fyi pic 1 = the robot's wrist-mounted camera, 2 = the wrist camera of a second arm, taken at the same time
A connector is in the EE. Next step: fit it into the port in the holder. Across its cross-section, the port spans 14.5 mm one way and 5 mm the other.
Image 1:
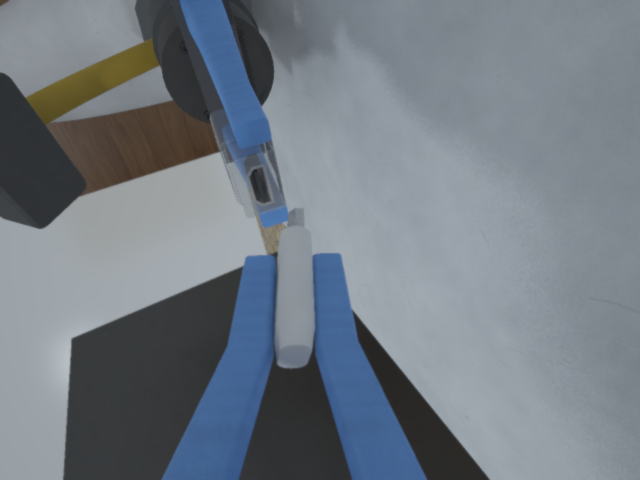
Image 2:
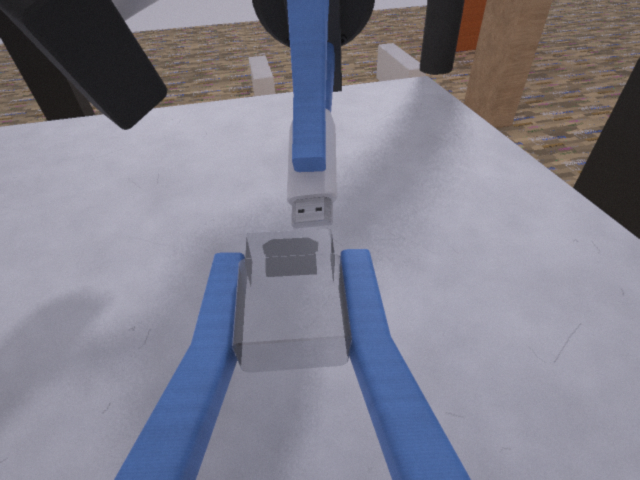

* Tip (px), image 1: (294, 222)
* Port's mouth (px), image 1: (260, 186)
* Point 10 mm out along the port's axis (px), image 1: (267, 204)
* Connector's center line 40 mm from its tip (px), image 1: (294, 336)
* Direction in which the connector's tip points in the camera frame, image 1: [-0.05, -0.77, 0.64]
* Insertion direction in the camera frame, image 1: [-0.34, -0.66, 0.67]
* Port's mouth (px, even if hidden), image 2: (290, 245)
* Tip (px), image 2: (311, 224)
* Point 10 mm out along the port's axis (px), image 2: (289, 221)
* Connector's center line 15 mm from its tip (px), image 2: (311, 185)
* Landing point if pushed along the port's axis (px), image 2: (314, 258)
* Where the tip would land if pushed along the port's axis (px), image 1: (282, 197)

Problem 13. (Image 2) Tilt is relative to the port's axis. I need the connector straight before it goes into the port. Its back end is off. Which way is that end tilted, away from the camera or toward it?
Toward the camera.

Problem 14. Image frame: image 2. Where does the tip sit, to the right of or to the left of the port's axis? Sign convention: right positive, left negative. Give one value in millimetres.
7.0

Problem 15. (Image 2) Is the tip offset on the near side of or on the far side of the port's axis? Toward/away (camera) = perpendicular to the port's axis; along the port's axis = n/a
Far side

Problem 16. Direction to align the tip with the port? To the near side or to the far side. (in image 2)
Near side

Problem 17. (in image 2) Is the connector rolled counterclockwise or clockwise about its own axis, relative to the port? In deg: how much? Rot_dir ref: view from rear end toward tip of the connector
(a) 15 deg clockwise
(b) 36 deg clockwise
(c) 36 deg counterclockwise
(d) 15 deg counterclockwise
a

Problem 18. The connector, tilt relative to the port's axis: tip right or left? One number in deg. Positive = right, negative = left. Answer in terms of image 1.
18

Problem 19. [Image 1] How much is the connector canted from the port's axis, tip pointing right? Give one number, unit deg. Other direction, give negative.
18
